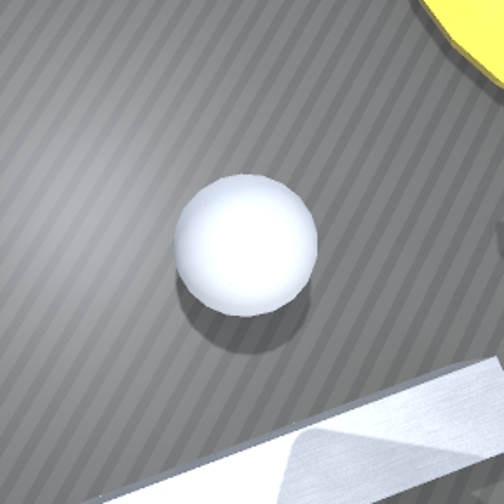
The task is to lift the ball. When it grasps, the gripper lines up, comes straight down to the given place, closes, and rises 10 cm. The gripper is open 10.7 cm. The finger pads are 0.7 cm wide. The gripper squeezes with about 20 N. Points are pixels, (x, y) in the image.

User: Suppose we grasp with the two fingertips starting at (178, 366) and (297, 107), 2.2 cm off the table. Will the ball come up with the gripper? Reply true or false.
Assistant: true
